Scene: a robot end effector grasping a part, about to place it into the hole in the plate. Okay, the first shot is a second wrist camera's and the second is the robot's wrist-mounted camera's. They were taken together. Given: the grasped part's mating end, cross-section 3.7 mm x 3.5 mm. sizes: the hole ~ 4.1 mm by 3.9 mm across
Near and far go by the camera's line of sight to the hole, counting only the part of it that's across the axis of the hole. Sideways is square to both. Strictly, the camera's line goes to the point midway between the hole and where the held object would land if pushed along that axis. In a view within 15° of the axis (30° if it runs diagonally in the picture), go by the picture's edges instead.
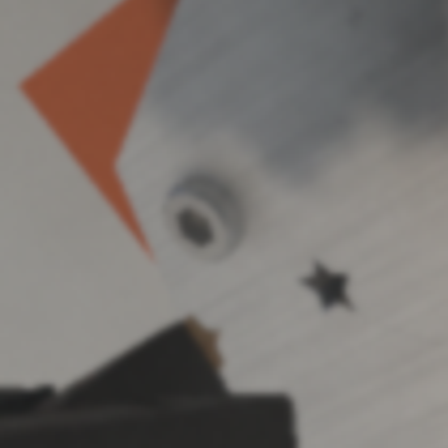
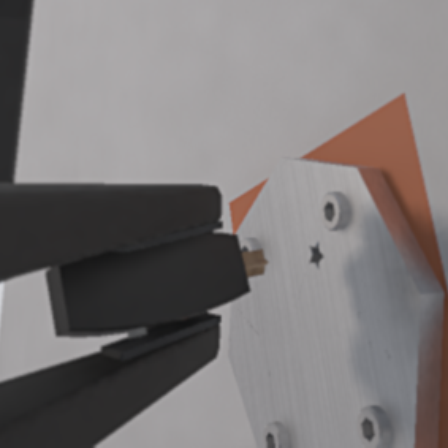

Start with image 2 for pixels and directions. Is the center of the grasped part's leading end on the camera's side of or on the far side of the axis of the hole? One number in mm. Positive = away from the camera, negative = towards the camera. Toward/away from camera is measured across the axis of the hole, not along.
-3.5

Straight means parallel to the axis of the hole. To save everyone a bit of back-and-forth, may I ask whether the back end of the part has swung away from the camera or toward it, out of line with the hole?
Toward

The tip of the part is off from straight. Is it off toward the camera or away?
away

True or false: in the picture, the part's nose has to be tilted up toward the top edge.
False

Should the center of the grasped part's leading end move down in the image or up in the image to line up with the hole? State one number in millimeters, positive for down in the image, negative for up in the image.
-0.4
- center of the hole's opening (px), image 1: (327, 287)
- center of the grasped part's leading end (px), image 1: (202, 342)
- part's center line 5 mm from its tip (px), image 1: (156, 382)
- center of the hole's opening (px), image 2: (315, 255)
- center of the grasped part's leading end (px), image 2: (261, 261)
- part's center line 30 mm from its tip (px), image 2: (63, 299)
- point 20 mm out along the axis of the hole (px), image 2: (198, 261)
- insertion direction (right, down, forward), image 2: [0.85, 0.07, 0.52]
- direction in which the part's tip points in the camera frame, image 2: [0.79, -0.02, 0.61]
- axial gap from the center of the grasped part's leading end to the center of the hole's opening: 11.7 mm
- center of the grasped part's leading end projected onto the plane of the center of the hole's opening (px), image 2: (328, 257)
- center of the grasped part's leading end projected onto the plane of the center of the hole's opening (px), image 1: (305, 240)
